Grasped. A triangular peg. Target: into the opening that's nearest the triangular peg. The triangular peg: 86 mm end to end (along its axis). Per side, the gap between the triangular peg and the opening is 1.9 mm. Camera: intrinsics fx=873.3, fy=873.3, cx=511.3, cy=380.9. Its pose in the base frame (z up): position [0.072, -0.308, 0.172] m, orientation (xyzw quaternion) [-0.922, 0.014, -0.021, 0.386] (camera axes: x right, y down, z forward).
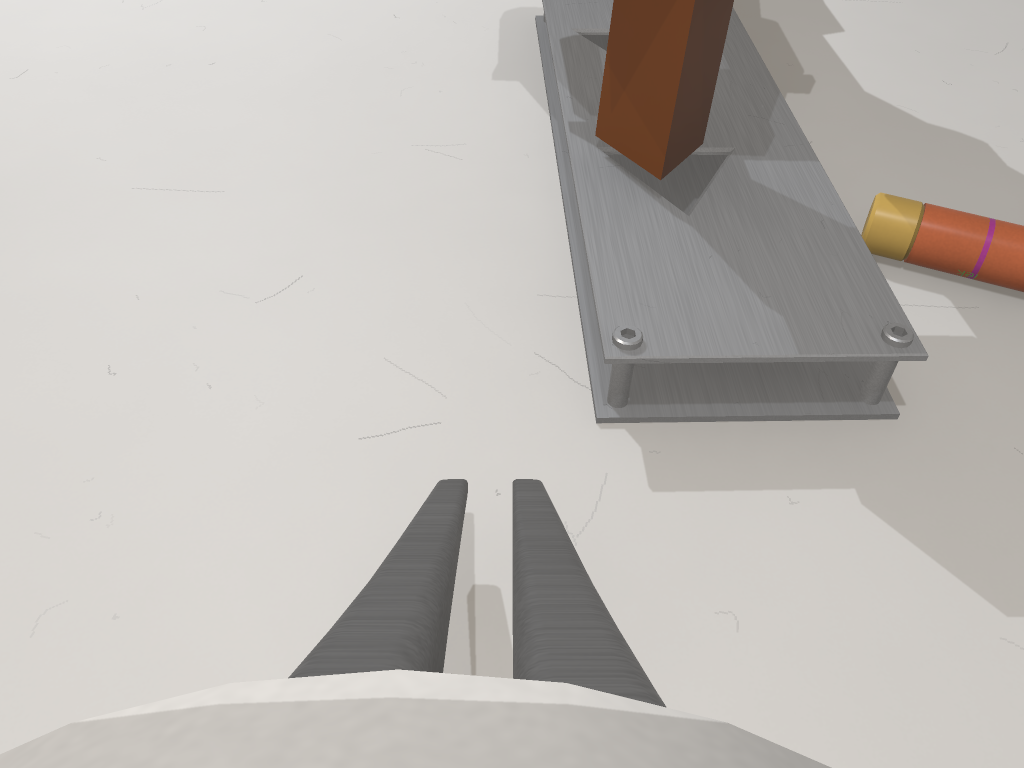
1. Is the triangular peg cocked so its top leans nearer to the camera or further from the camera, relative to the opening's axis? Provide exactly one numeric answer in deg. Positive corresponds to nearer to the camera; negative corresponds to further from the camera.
-7

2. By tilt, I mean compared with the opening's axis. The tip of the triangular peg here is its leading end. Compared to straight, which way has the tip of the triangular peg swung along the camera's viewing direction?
Toward the camera

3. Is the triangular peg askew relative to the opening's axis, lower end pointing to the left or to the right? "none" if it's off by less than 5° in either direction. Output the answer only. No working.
none

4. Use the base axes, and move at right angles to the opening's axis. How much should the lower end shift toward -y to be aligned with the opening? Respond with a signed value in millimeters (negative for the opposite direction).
0.3

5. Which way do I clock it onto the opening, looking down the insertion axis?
Counterclockwise

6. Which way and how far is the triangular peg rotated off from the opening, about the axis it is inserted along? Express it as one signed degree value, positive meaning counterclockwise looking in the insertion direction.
-3°

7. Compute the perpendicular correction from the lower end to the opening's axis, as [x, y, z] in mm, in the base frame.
[6.5, -0.3, 0.0]

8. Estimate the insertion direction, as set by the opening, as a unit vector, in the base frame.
[0.00, 0.00, -1.00]

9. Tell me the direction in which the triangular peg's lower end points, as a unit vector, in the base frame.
[-0.05, -0.11, -0.99]
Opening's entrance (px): [673, 168]
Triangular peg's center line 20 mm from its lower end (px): [665, 80]
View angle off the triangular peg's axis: 68°
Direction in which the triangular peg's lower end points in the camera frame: [-0.07, 0.79, 0.61]
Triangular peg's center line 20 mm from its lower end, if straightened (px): [663, 83]
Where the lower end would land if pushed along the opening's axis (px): [650, 168]
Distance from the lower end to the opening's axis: 6.5 mm
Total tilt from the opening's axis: 7°
